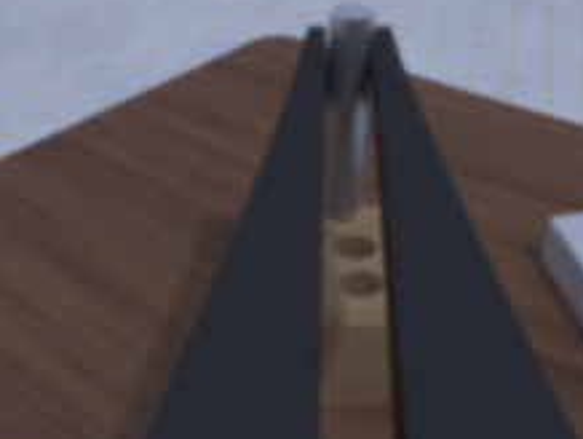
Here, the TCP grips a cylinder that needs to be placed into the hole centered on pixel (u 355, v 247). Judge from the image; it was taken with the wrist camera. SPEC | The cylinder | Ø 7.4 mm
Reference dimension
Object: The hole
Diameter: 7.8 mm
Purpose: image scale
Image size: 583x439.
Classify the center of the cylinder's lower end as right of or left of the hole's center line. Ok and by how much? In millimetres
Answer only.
left, 3.2 mm
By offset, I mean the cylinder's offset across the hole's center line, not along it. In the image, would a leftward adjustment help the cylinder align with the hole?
No
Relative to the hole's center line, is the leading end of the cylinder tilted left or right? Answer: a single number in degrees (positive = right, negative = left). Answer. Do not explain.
-2
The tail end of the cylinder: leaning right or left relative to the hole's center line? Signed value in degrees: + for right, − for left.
2
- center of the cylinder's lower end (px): [338, 219]
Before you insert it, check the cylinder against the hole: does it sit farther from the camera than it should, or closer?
Closer
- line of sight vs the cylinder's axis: 58°
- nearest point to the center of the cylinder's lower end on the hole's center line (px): [356, 213]
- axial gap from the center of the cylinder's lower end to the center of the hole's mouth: 7.5 mm
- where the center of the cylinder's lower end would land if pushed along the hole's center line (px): [337, 253]
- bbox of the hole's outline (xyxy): [334, 235, 376, 259]
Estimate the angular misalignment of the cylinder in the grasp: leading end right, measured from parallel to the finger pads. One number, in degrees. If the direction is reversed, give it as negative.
-3
